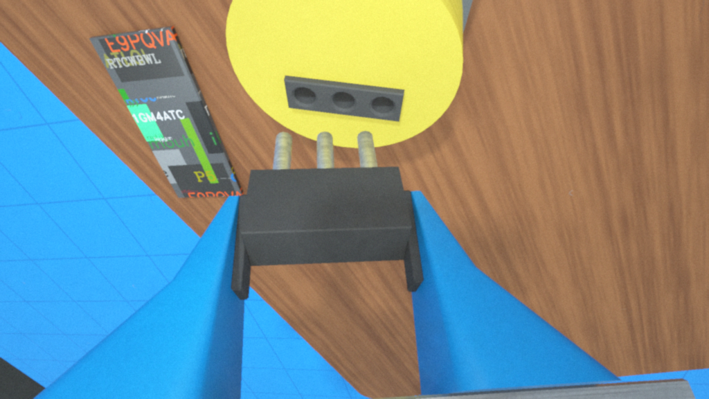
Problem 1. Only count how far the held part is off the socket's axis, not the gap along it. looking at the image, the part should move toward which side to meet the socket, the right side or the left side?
the right side
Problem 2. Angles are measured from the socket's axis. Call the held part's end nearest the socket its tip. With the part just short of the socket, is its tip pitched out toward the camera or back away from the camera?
Back away from the camera
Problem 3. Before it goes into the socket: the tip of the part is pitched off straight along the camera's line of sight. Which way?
Away from the lens
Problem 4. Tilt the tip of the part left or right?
Right
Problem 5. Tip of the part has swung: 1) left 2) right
1
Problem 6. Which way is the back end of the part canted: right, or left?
It's canted right.
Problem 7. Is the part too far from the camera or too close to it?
Too far from the camera, by 4.7 mm.
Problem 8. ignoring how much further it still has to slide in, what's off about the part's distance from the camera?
it's too far
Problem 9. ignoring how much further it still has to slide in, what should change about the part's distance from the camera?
make it closer
